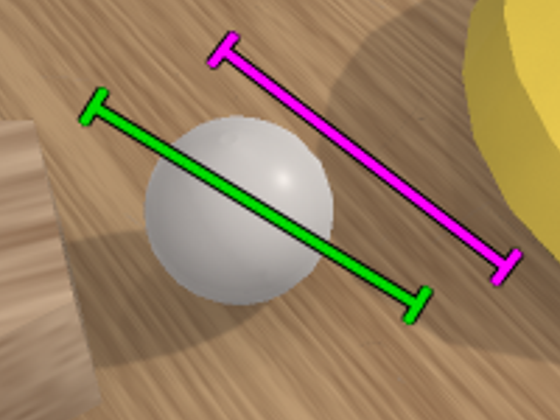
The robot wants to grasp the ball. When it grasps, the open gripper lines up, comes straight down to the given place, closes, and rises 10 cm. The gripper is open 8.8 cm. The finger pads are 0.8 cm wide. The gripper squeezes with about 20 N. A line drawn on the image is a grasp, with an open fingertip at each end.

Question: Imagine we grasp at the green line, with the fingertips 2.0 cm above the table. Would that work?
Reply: Yes.
